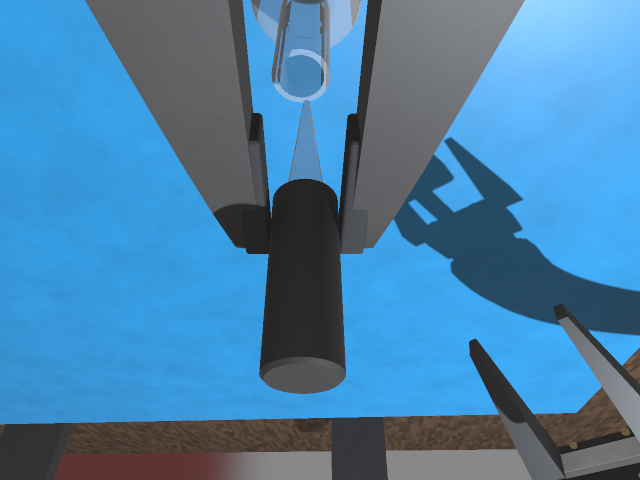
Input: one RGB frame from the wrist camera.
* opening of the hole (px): [300, 77]
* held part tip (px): [306, 102]
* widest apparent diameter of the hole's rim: 47 px
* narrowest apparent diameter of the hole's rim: 42 px
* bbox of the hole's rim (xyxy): [277, 55, 323, 97]
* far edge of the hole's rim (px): [299, 97]
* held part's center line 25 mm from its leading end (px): [306, 147]
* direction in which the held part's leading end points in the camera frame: [0.00, -0.78, 0.63]
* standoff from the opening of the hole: 8.0 mm
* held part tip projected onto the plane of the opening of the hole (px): [307, 90]
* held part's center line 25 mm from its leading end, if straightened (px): [304, 147]
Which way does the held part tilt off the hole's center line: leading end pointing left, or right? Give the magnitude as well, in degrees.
left, 1.2°
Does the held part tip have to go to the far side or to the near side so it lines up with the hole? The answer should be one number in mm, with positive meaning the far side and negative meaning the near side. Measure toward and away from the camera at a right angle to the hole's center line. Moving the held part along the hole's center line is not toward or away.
-5.2
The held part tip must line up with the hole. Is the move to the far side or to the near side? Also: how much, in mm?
near side, 5.2 mm
